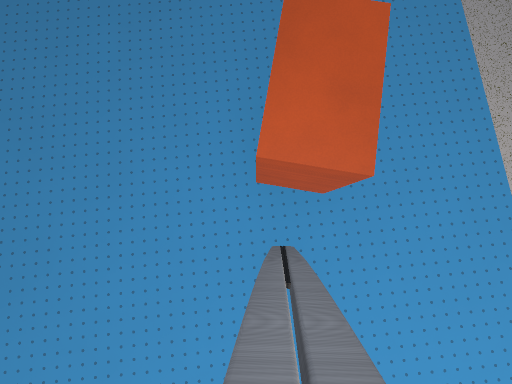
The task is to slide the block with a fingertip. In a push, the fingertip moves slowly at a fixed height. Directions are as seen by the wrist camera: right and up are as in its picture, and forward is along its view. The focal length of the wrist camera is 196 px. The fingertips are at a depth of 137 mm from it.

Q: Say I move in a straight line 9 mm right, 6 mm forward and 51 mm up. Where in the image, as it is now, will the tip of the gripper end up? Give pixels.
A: [293, 175]

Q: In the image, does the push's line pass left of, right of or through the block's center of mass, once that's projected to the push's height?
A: Through it

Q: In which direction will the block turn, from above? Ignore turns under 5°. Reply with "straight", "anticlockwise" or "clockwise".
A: straight

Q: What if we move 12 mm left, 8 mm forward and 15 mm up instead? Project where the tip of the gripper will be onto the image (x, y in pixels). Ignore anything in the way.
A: [265, 224]
